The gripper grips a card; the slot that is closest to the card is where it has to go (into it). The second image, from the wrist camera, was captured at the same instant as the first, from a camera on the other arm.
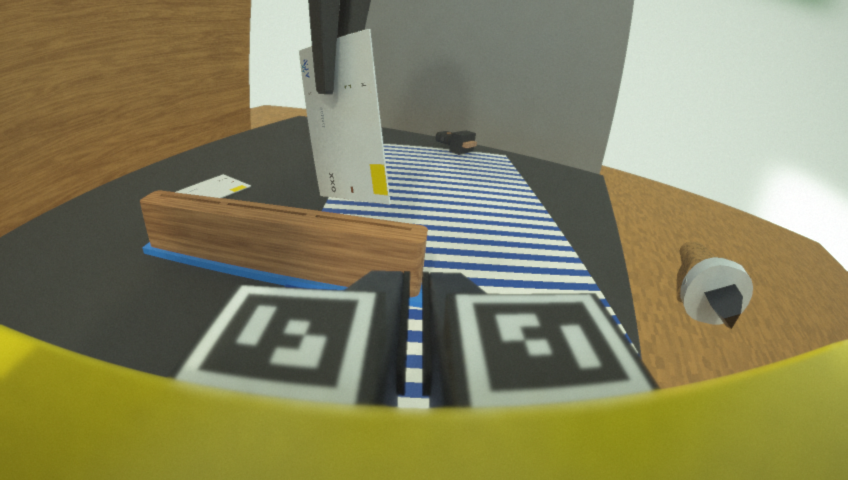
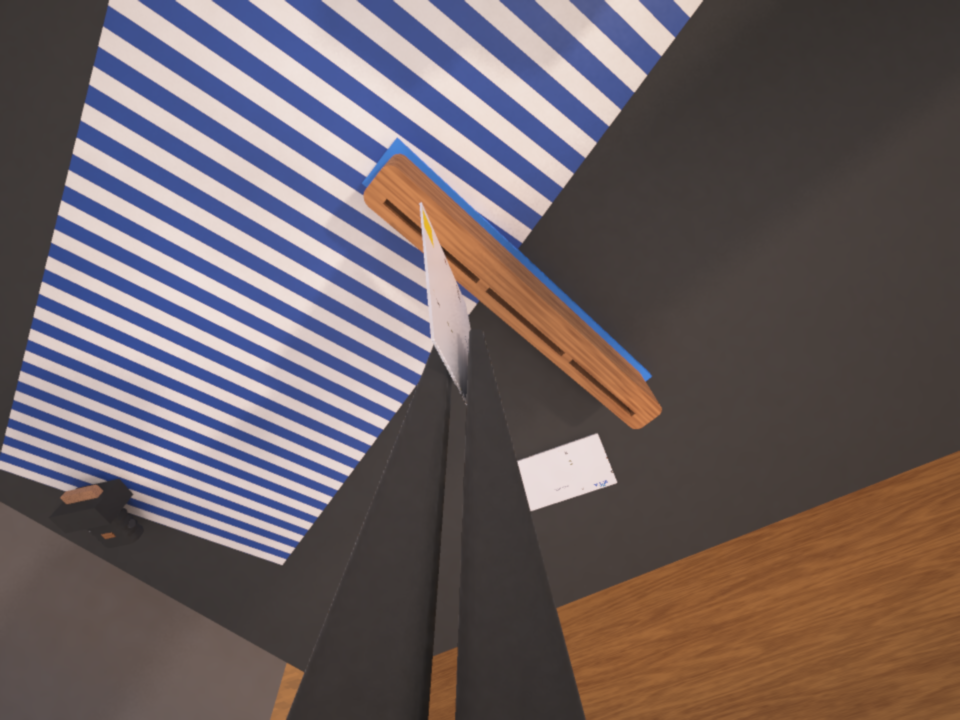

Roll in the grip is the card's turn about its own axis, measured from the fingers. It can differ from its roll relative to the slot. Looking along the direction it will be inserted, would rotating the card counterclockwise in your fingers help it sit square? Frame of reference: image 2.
No
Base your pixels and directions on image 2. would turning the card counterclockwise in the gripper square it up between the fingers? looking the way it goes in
no
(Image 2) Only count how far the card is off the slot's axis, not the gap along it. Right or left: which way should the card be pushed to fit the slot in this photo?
It should be pushed to the left.
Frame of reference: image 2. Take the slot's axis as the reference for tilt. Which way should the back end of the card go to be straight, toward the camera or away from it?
Toward the camera, by 10°.
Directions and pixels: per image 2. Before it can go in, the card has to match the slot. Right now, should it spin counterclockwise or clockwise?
counterclockwise
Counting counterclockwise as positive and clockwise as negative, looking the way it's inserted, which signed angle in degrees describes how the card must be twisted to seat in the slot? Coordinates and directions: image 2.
28°
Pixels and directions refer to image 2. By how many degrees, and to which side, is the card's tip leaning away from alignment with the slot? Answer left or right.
7 degrees, left
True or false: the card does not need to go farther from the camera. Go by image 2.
True
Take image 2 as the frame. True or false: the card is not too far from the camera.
False
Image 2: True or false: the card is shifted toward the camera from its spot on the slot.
False
